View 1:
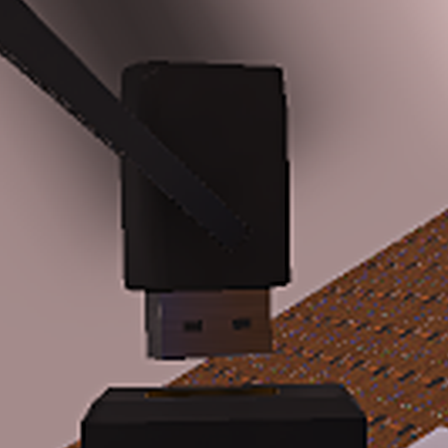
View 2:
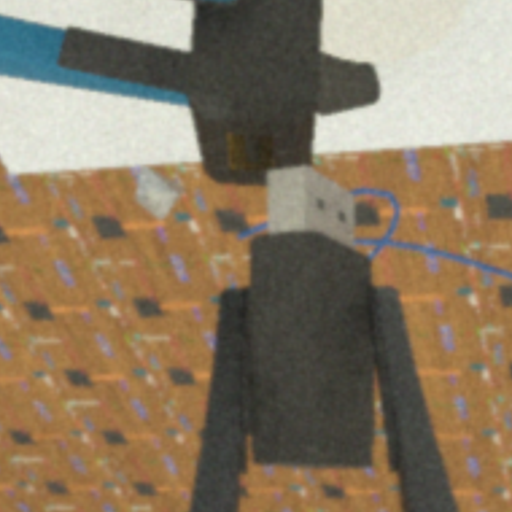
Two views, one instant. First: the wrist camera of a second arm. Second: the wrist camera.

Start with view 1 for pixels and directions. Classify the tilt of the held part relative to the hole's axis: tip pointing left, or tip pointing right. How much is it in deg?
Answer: 0°

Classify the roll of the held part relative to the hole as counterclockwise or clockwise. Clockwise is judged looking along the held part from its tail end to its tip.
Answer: counterclockwise

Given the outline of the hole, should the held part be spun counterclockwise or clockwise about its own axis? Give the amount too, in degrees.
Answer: clockwise, 26°

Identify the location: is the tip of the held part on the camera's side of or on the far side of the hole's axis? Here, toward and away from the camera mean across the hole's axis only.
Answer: far side

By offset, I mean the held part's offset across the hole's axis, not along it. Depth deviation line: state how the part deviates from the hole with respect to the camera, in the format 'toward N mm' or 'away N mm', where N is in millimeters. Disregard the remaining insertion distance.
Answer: away 8.8 mm

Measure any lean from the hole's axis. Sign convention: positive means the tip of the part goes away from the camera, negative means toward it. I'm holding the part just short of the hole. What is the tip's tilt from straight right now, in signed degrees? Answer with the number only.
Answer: -3

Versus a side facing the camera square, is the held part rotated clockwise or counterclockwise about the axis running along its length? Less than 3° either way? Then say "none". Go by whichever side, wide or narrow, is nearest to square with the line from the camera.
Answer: counterclockwise

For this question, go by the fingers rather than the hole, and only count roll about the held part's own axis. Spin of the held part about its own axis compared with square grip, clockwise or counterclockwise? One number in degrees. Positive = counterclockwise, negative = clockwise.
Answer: 26
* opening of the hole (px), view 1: [212, 392]
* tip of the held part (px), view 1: [209, 356]
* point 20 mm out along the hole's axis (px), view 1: [208, 239]
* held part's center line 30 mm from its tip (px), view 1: [204, 134]
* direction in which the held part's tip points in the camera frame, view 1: [0.03, 0.99, 0.14]
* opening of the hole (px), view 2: [251, 153]
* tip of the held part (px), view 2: [312, 181]
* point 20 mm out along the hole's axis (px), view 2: [242, 294]
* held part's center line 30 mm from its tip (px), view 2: [314, 400]
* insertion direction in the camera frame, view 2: [0.06, -0.97, 0.23]
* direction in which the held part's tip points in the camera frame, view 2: [0.00, -0.97, 0.23]
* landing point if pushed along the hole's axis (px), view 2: [313, 156]
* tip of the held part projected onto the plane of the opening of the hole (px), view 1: [210, 383]

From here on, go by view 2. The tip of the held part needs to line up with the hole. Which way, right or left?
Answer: left

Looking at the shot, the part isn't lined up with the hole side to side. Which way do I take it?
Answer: Left
